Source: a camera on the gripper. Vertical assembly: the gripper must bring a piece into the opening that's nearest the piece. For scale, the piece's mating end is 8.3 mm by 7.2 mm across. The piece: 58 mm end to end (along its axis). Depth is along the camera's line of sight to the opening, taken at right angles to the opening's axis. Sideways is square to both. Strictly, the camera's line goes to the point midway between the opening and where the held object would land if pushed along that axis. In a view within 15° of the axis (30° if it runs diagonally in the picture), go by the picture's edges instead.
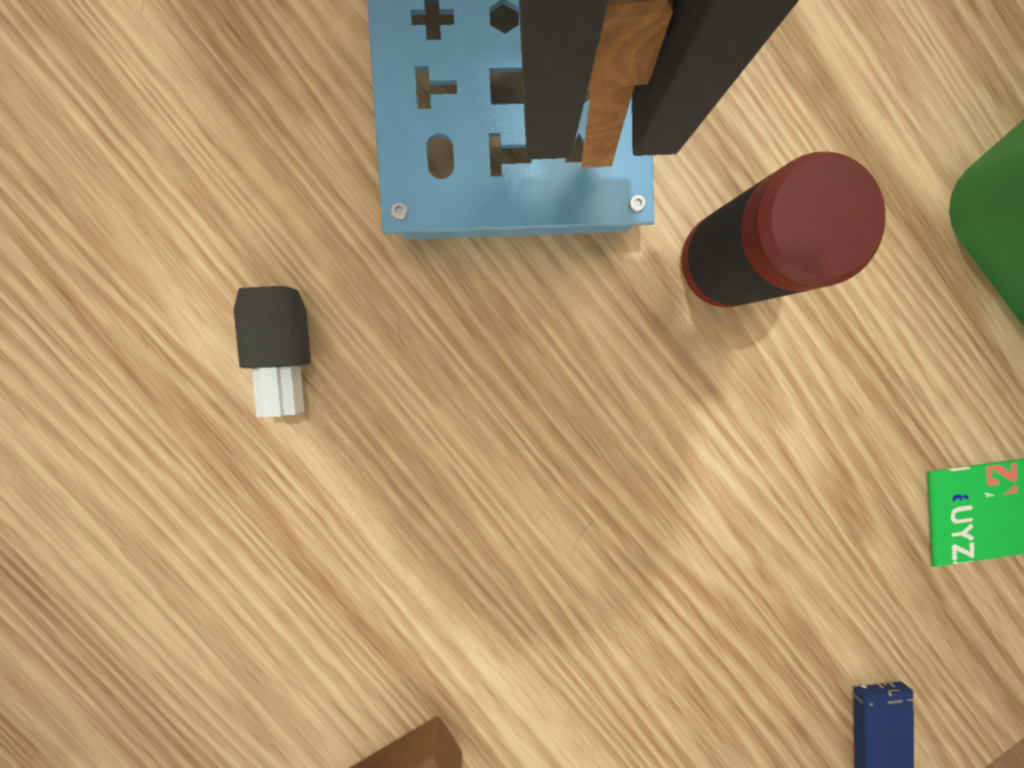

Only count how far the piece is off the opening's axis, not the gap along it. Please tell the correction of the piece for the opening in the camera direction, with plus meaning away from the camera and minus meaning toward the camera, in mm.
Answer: +3.2 mm

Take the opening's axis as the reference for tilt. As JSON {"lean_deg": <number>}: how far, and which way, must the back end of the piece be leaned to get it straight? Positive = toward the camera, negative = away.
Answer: {"lean_deg": -4.4}

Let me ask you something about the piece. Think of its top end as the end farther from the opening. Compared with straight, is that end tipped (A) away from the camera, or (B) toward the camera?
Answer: B

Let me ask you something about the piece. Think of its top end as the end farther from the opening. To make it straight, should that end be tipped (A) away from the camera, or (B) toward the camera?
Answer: A

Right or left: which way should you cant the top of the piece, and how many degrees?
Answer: Right, 8.1 degrees

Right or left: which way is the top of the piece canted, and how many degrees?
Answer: Left, 8.1 degrees

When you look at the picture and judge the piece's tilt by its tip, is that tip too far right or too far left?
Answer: The tip is too far right.

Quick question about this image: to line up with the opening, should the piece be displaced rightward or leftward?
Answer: It should be displaced leftward.

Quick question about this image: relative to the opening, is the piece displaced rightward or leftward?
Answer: It's displaced rightward.
